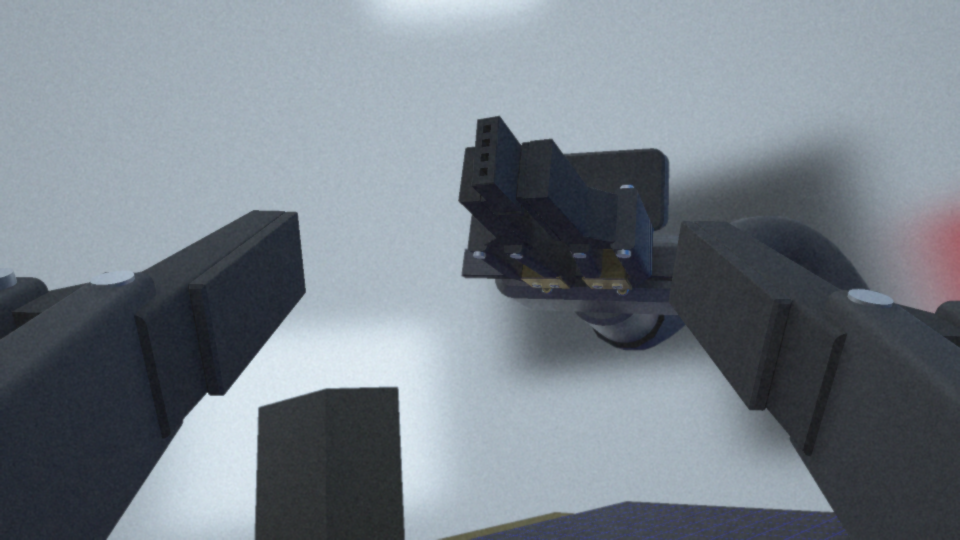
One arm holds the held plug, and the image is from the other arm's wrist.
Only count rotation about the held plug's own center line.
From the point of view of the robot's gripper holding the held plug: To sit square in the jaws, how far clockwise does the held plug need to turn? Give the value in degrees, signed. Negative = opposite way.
-3

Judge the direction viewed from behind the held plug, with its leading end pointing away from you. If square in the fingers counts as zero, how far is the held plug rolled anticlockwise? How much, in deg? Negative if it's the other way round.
-3

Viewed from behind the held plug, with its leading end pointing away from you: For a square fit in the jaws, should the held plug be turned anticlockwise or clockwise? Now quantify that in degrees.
anticlockwise, 3 degrees

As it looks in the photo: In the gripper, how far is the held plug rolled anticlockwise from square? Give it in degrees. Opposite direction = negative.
3

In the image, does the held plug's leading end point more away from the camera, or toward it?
toward
